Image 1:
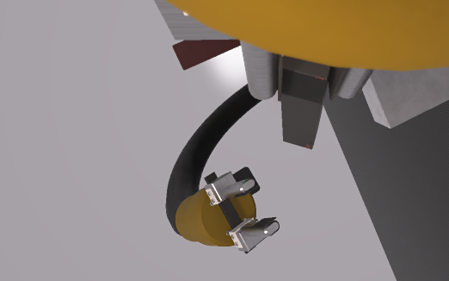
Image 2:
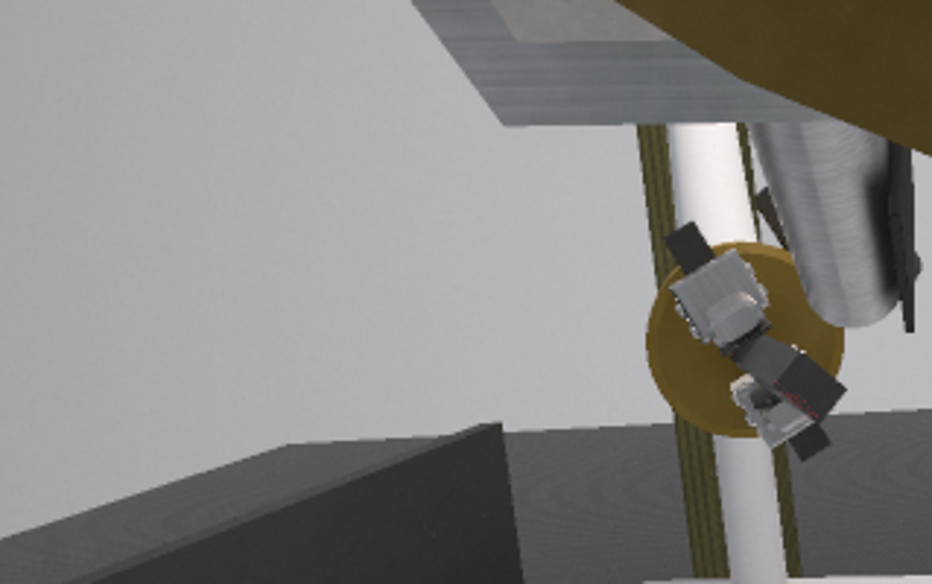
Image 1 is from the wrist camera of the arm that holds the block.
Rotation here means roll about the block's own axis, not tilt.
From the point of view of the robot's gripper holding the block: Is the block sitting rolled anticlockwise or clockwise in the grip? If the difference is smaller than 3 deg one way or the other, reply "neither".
Clockwise

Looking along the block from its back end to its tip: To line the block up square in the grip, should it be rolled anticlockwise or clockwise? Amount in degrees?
18 deg anticlockwise
